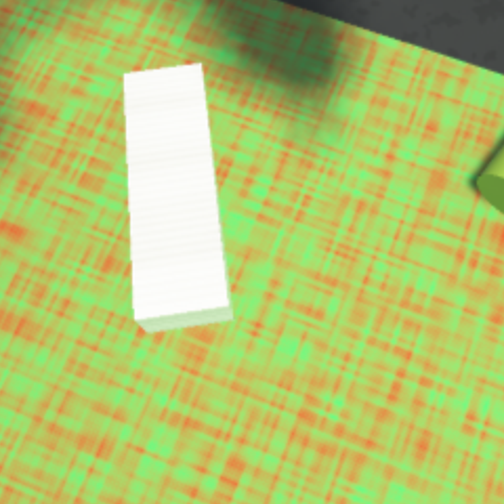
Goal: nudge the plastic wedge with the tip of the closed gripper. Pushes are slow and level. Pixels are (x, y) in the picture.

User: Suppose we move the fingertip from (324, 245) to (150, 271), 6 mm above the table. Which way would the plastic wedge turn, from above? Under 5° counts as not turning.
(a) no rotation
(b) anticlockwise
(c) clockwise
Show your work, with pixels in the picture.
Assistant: In the picture, it goes mostly left.
The center of mass is at (176, 217).
The push's line passes below the center of mass.
Pushing left, below the center of mass, turns it clockwise.
Answer: c
